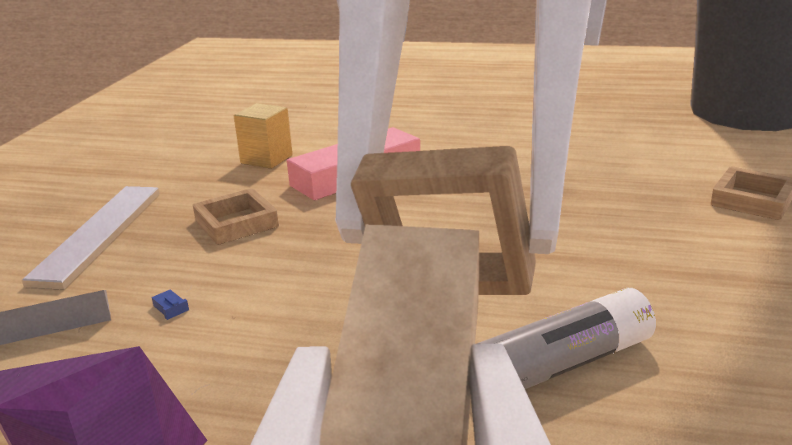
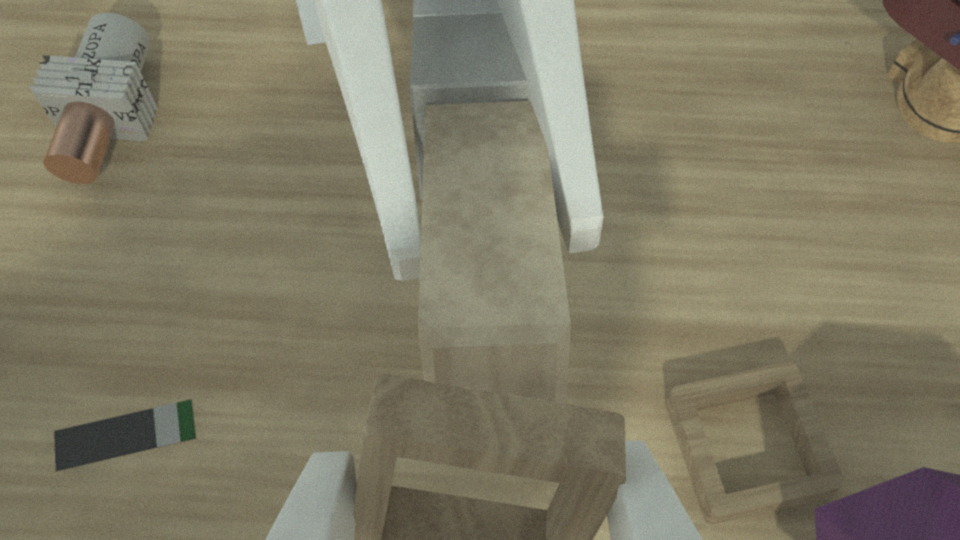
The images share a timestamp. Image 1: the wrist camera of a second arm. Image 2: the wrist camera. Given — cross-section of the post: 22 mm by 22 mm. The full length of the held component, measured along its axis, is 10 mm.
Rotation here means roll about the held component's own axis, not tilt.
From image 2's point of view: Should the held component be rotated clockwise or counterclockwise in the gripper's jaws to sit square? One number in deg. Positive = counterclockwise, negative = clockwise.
+11
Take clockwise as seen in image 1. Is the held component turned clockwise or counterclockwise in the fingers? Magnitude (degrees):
11° counterclockwise
